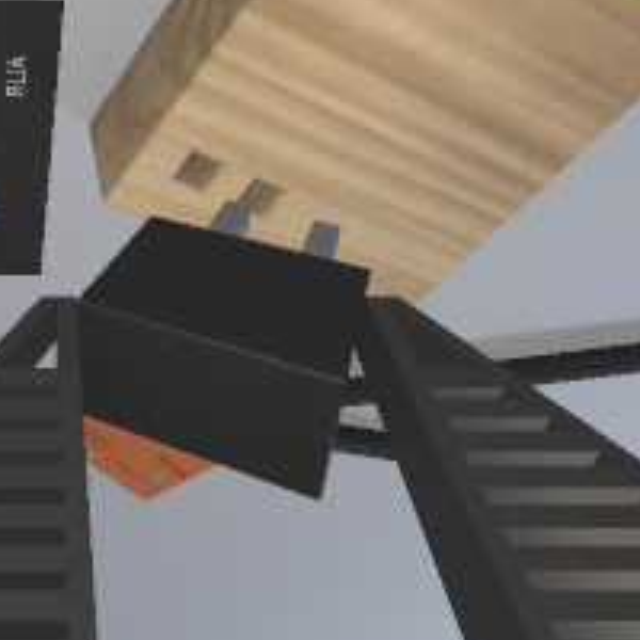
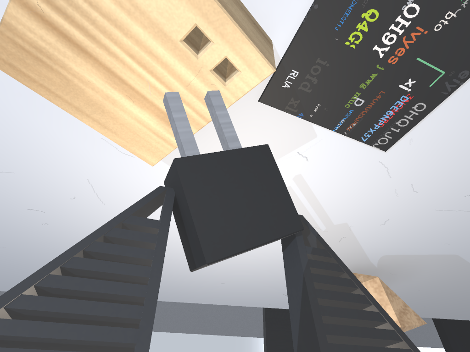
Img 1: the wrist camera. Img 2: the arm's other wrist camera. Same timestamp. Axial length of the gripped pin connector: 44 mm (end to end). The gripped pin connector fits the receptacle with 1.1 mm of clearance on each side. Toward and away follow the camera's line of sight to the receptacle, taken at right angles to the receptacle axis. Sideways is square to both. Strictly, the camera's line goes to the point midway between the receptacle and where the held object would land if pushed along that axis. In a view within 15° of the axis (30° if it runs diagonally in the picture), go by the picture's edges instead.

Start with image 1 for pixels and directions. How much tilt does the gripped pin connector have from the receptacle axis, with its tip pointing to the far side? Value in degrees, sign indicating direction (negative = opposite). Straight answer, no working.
27

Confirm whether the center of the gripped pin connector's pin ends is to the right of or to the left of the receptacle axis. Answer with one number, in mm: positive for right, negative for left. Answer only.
4.7

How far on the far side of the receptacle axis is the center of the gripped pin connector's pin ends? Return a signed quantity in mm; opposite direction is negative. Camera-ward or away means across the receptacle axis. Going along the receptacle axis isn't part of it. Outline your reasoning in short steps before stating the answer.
Image 1: tip at x=280, y=224, receptacle at x=229, y=187
Image 2: tip at x=191, y=95, receptacle at x=211, y=57
Let g be the gap along the axis, d the offset away from image 1's camera, and s the offset to the right in image 1
s ≈ 4.7 mm
In image 1 it looks 7.2 mm out along the axis: 0.66 g + 0.75 d - 0.02 s = 7.2
In image 2 it looks 10.7 mm out along the axis: 0.43 g - 0.85 d + 0.31 s = 10.7
Solving: g = 14.9 mm, d = -3.4 mm
=> -3.4

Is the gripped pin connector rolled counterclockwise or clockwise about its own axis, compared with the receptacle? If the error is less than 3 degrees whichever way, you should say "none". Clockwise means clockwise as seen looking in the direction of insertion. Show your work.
Across its tip, its midline runs from x=225, y=211 to x=339, y=238
Matched to the receptacle, that would run from x=234, y=189 to x=327, y=260
So it's rolled about 28° counterclockwise
=> counterclockwise
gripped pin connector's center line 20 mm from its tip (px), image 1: x=249, y=287
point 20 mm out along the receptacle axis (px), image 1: x=264, y=277
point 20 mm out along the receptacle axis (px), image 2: x=204, y=93
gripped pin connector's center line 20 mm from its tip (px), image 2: x=215, y=159
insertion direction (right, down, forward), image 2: [0.03, -0.74, 0.67]
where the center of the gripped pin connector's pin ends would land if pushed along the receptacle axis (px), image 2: x=198, y=69
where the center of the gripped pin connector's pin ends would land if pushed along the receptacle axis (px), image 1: x=252, y=161
